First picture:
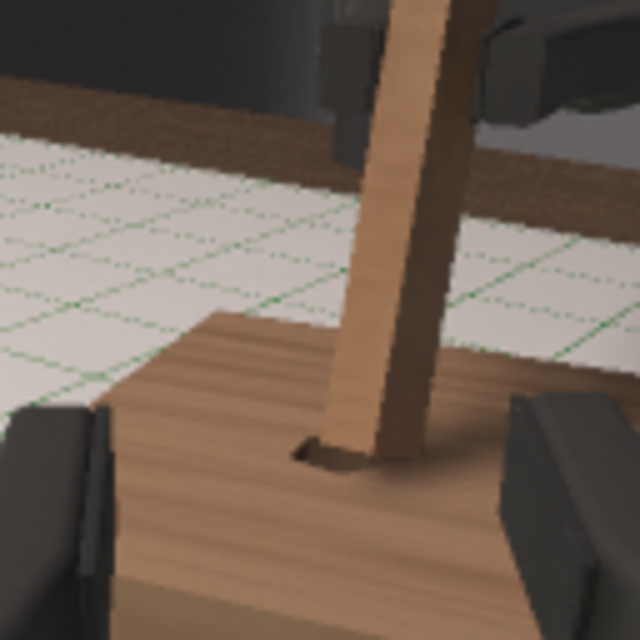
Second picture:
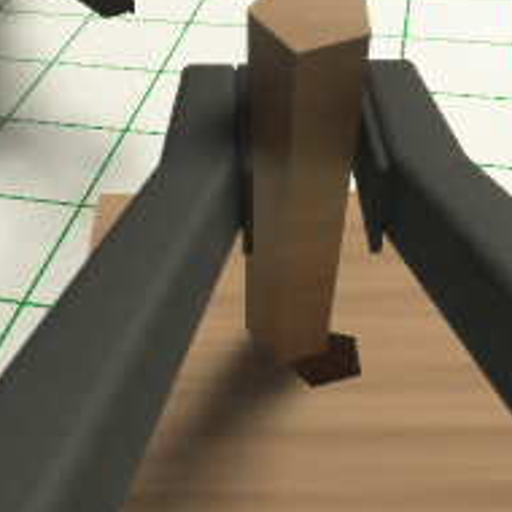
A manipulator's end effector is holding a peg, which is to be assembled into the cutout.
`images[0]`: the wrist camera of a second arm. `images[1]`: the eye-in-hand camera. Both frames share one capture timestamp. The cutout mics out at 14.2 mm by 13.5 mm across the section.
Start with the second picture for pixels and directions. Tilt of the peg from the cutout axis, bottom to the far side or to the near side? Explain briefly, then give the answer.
If it were straight, the peg would be seen about 47° from end-on
It's seen about 29° from end-on
Its top leans 47 - 29 = 18° to the near side, so its bottom points to the far side
Answer: Far side

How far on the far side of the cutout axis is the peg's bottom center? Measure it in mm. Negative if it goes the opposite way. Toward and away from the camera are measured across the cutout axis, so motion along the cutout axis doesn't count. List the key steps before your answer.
The second picture: bottom at (288, 327), cutout at (321, 355)
The first picture: bottom at (368, 449), cutout at (337, 454)
Let g be the gap along the axis, d the offset away from the second picture's camera, and s the offset to the right in the second picture
s ≈ -5.7 mm
In the second picture it looks 4.2 mm out along the axis: 0.71 g + 0.7 d + 0.02 s = 4.2
In the first picture it looks 1.1 mm out along the axis: 0.92 g - 0.37 d + 0.14 s = 1.1
Solving: g = 3.2 mm, d = 2.9 mm
Answer: 2.9

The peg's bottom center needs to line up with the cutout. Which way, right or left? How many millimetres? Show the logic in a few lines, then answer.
Bottom at (288, 327), cutout at (321, 355)
Gap along the axis ≈ 3.2 mm
Pushed straight in, it lands at (288, 341)
Its miss has a component of 34.0 px left
Scale that way ≈ 6.0 px/mm
Offset = 34.0 / 6.0 = 5.7 mm
Answer: 5.7 mm right

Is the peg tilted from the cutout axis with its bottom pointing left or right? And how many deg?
2° left
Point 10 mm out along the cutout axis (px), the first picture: (343, 390)
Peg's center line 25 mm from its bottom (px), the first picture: (398, 272)
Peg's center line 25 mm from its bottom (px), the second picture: (294, 245)
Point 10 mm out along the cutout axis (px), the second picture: (323, 310)
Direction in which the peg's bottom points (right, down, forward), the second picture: [0.05, 0.66, 0.75]
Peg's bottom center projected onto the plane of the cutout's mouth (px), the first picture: (366, 469)

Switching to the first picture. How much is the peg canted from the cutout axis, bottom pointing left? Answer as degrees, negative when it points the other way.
4

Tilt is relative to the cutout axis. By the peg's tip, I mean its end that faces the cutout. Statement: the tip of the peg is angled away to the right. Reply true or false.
false
